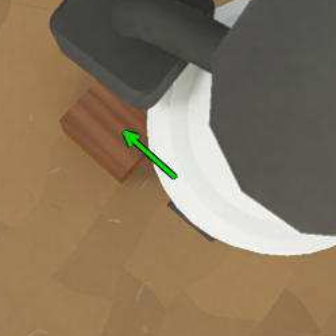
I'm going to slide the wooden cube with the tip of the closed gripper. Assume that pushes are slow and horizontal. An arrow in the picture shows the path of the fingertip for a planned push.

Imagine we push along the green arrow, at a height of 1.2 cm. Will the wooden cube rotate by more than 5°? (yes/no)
no
